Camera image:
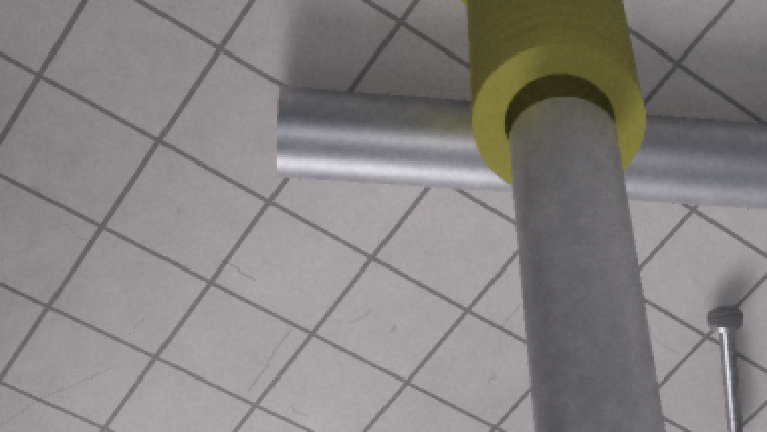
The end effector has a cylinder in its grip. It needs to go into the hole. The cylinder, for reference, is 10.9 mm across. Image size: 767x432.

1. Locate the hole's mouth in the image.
[559, 123]
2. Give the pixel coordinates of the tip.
[562, 141]
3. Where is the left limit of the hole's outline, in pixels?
[504, 130]
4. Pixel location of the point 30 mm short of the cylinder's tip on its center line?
[590, 356]
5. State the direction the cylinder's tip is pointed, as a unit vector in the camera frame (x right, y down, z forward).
[-0.12, -0.75, 0.65]
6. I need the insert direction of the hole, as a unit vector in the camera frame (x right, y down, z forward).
[-0.11, -0.66, 0.74]
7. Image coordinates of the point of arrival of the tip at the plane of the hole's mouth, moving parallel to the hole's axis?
[561, 131]
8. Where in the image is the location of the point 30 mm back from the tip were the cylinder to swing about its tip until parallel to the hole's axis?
[585, 322]
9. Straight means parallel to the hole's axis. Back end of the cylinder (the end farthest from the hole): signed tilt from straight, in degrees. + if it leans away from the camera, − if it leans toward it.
7.4°
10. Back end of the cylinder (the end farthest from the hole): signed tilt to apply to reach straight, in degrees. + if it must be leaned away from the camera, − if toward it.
-7.4°
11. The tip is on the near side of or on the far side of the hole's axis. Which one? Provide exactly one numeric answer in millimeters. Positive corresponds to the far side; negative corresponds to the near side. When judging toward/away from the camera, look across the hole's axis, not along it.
0.9
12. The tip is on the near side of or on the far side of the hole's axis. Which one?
far side
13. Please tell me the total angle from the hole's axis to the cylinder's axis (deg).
7.4 deg
